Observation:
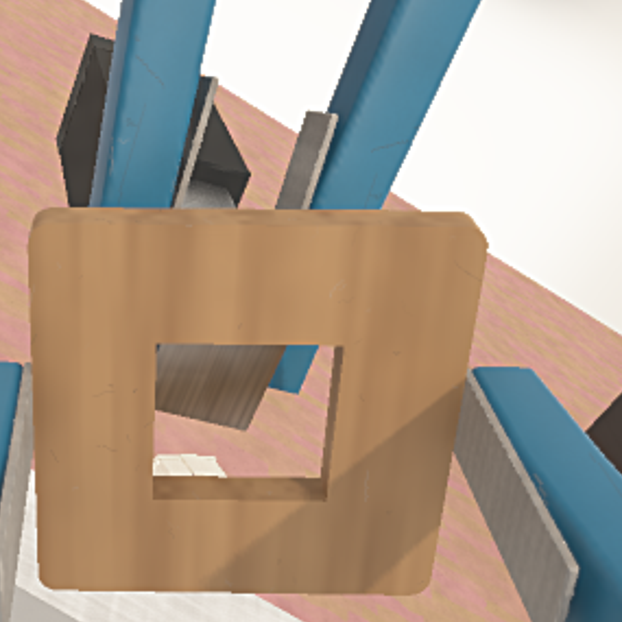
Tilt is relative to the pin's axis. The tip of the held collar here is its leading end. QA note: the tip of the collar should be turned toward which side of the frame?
Left
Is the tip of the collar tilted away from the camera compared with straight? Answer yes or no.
yes
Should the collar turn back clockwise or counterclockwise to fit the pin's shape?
clockwise
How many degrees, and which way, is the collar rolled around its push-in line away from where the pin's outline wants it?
18° counterclockwise.
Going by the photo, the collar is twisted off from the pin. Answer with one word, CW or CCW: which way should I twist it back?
CW
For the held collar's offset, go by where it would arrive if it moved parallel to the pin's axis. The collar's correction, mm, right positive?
-2.1 mm
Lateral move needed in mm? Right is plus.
-2.1 mm
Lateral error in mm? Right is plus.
2.1 mm
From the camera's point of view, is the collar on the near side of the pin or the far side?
The near side.
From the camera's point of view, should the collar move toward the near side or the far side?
Toward the far side.
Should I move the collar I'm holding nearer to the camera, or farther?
I should move it farther.
